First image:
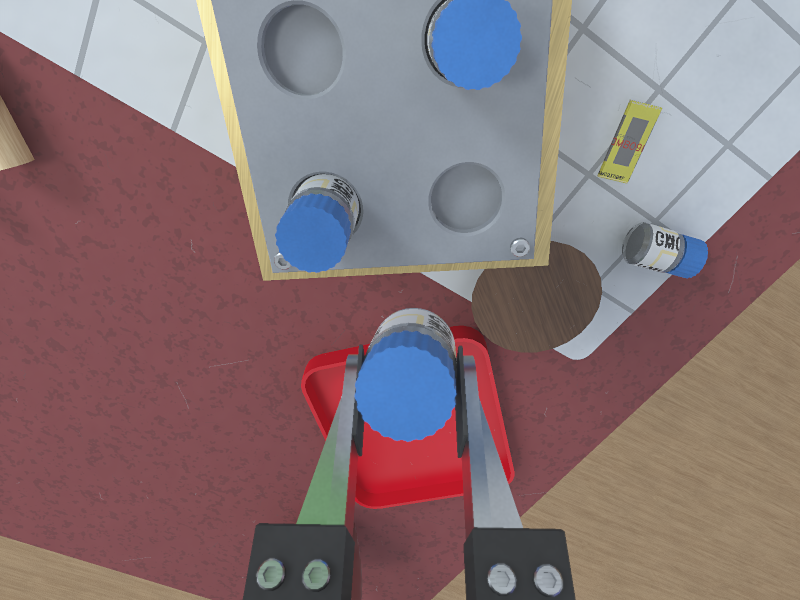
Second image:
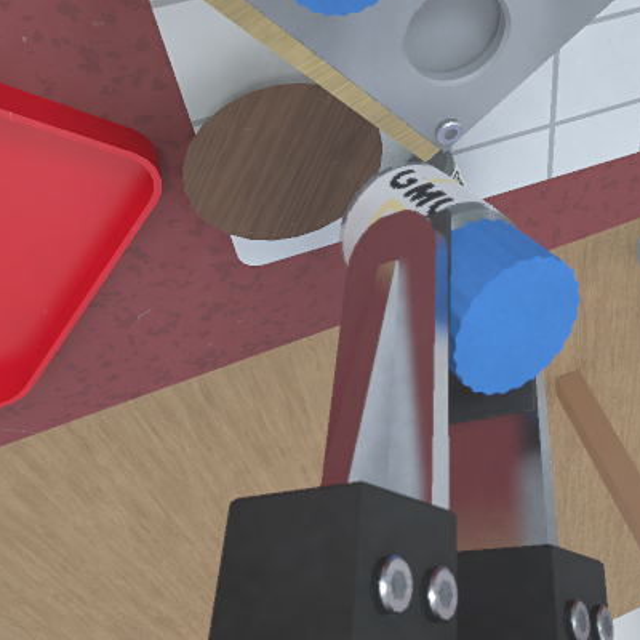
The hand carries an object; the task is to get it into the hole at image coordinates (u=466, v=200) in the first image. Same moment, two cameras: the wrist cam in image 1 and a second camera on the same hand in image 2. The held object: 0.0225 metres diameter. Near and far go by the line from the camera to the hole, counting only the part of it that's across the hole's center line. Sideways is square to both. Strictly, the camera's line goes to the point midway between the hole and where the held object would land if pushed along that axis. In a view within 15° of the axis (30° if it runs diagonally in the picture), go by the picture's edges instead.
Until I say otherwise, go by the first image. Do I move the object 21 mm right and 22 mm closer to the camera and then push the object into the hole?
No. Tilt the object's tail end 18.6° farther from the camera, pivoting on its leading end. Then make that move, and slide it straight in.

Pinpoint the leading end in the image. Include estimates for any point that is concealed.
(414, 345)

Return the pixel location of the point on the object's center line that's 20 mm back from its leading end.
(409, 370)

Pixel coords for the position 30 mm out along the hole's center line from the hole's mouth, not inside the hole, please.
(476, 233)

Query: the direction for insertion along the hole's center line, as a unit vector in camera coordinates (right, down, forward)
[0.02, -0.50, 0.87]

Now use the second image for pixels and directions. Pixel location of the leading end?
(394, 219)

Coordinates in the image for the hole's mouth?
(457, 37)

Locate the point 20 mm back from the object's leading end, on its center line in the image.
(458, 274)

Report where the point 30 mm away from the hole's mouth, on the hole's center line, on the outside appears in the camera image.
(511, 112)

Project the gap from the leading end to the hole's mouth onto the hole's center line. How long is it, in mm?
50 mm

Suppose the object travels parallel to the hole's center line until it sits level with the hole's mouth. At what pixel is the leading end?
(324, 64)

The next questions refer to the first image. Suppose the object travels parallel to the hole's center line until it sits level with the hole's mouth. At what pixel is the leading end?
(414, 266)
